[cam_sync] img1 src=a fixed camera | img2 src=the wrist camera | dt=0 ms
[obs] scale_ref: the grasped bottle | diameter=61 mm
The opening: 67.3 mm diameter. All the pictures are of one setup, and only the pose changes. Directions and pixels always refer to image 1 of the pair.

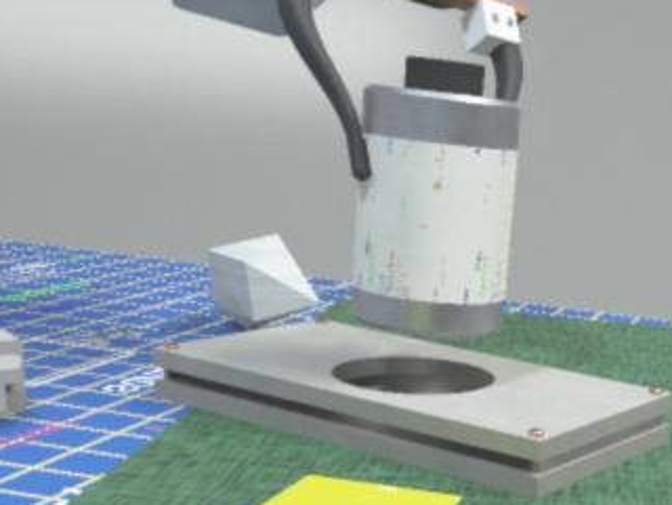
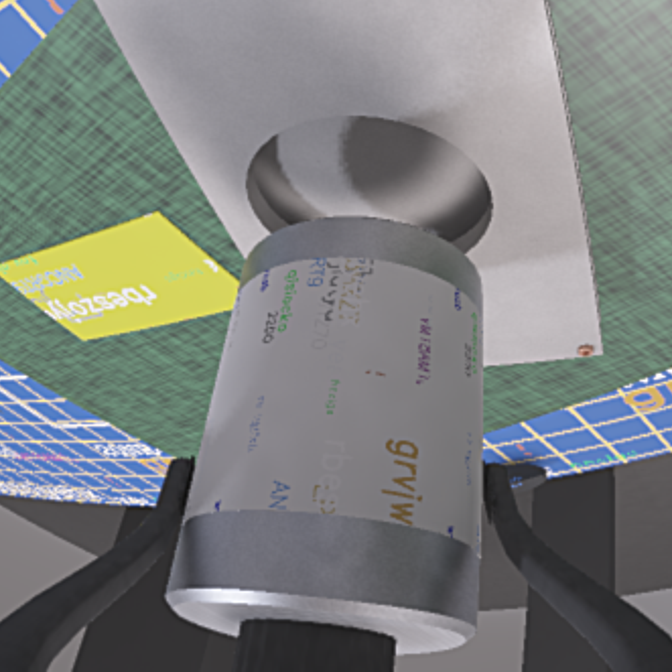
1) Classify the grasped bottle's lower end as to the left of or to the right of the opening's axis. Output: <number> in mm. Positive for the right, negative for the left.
5
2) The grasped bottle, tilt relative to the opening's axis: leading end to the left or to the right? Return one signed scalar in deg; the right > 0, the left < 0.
-2.3
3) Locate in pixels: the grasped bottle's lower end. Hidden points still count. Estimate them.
(426, 323)
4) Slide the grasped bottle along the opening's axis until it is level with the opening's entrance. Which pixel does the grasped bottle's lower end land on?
(425, 377)
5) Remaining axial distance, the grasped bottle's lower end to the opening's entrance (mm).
22 mm

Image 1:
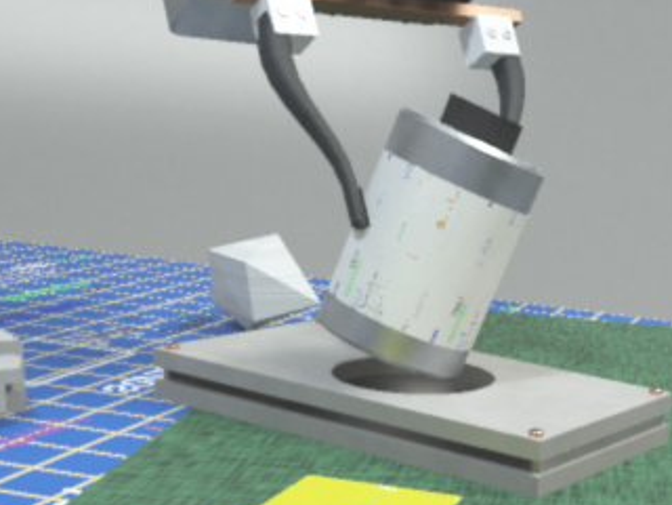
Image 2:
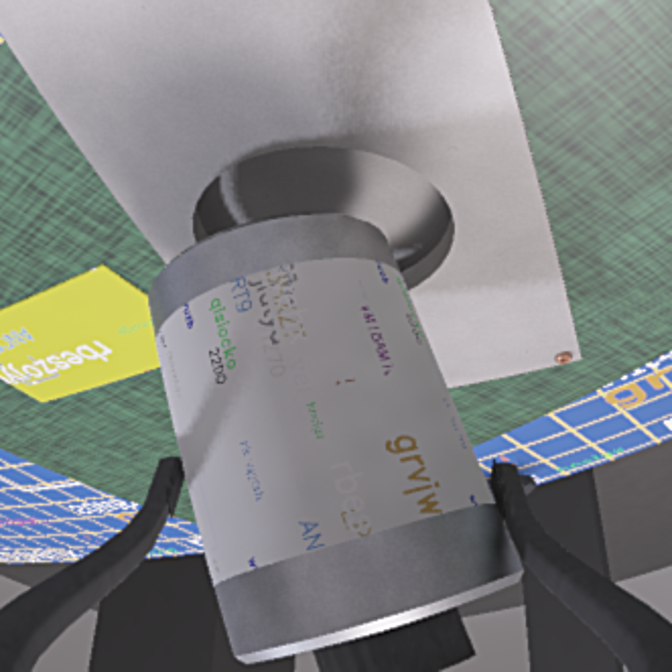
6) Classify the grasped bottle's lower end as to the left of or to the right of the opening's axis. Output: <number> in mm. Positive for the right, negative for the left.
-11
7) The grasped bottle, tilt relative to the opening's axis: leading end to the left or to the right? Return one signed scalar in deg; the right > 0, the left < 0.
-20.6
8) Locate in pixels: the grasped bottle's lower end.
(388, 348)
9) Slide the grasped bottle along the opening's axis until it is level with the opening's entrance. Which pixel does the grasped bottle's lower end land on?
(387, 377)
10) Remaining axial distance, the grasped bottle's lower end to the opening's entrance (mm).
12 mm

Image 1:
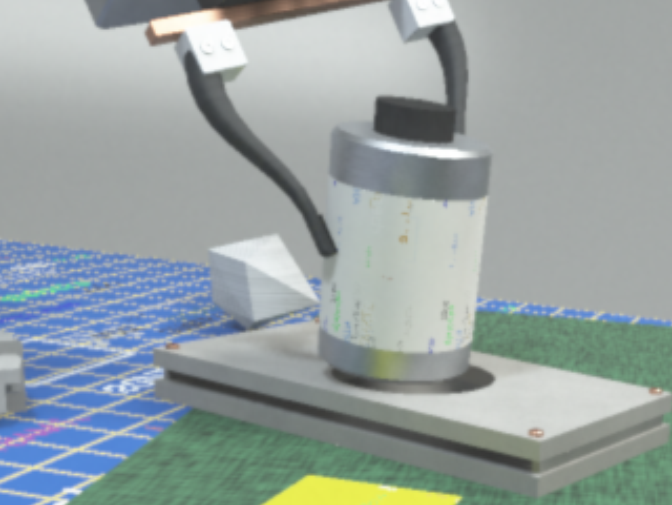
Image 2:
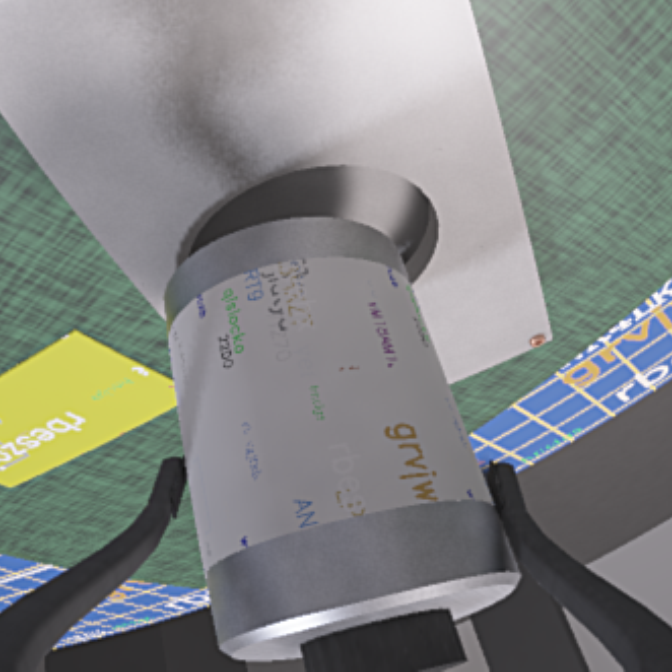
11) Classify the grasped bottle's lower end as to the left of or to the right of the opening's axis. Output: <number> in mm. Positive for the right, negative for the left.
-8
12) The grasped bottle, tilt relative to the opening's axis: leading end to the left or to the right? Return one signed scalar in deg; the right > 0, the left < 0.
-3.5
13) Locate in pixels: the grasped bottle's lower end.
(393, 360)
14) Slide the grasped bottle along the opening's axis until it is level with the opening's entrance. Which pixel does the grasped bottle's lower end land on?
(393, 376)
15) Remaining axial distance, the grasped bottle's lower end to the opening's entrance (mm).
7 mm

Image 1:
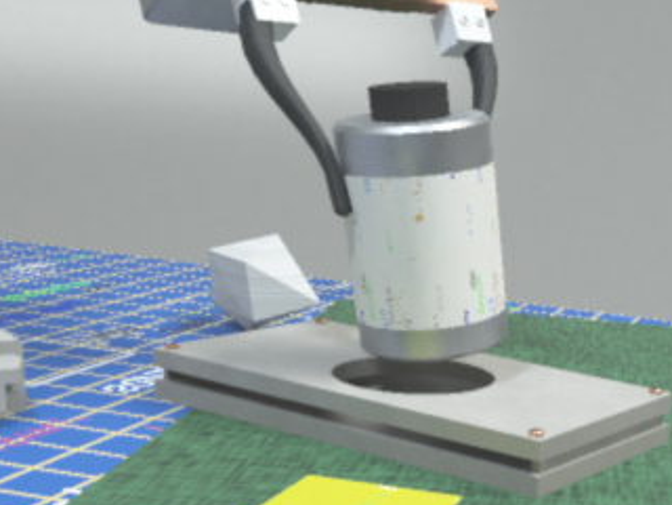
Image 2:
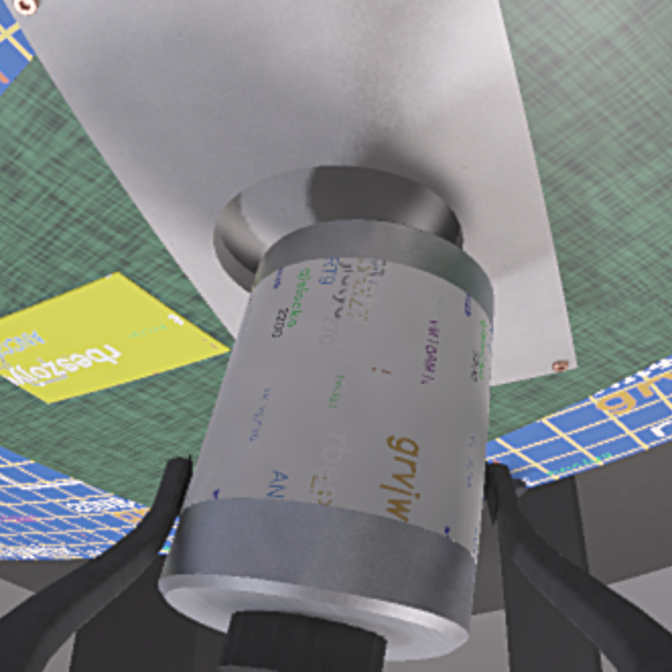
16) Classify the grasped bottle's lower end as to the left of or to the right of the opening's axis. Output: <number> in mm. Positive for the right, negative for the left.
8
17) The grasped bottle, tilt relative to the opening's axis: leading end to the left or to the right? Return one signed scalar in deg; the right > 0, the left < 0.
7.7
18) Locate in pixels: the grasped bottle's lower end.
(435, 341)
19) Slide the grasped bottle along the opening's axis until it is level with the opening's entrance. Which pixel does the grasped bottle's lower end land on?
(434, 372)
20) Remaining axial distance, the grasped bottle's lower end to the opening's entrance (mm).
13 mm

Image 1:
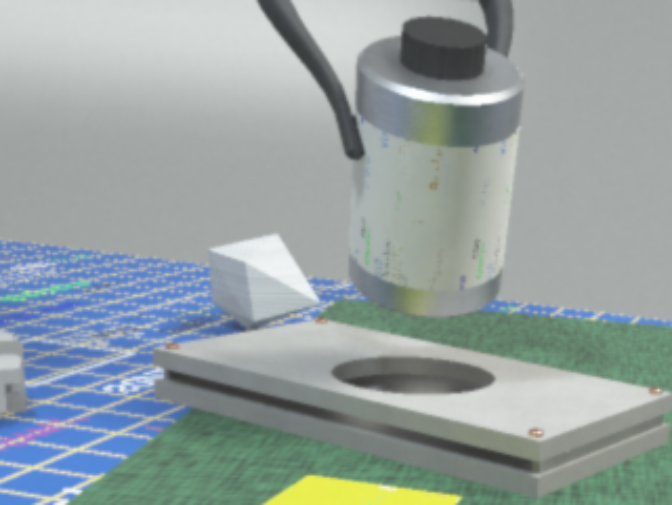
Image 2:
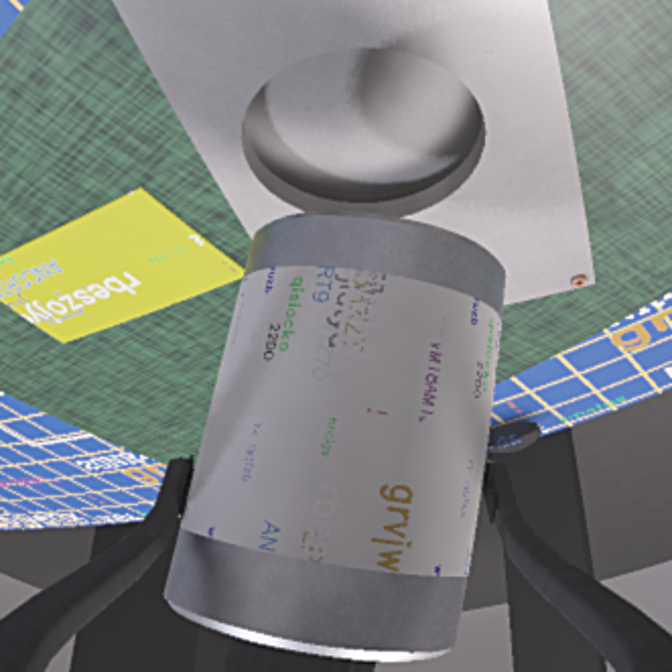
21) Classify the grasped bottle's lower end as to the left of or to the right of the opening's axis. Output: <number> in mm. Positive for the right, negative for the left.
3
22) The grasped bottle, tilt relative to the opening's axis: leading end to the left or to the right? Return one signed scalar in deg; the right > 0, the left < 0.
-2.4
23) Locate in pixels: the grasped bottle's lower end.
(425, 281)
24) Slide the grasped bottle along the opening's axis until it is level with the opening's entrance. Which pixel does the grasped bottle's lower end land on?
(422, 374)
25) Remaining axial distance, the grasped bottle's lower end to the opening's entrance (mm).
39 mm

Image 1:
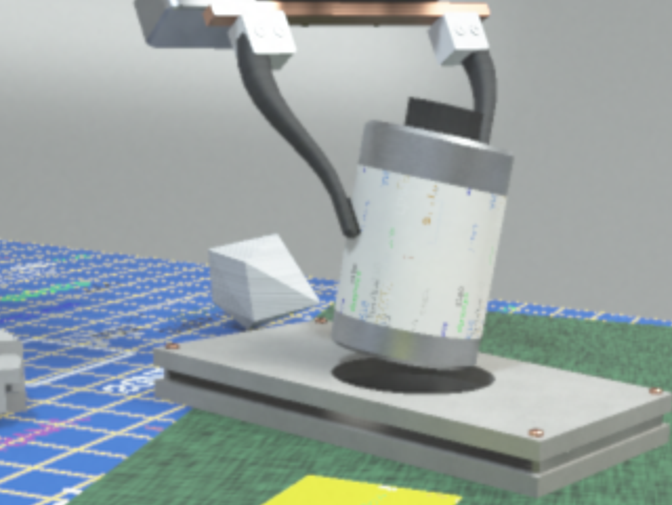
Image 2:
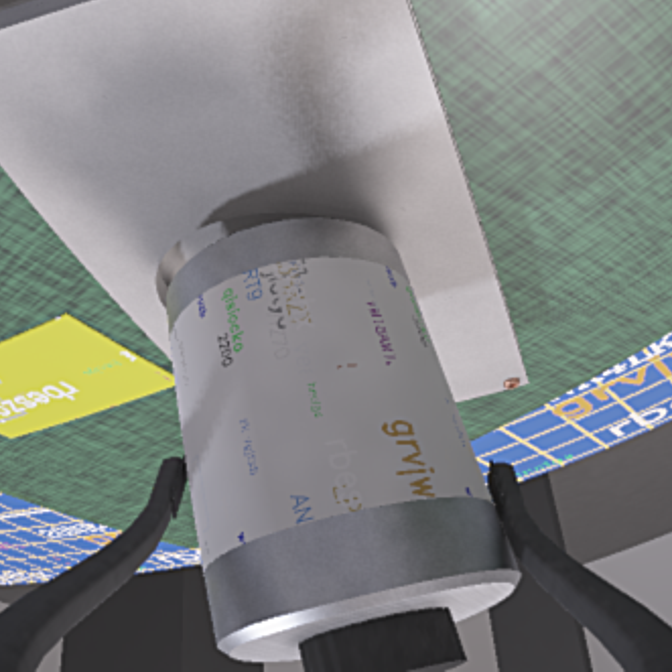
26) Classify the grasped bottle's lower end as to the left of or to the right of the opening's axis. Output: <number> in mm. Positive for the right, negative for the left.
-5
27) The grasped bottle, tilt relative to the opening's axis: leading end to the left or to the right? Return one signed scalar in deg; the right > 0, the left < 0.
-8.1
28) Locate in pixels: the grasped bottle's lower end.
(403, 353)
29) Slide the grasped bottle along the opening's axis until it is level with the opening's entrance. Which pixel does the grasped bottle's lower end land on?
(403, 368)
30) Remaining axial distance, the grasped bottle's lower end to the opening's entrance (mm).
6 mm
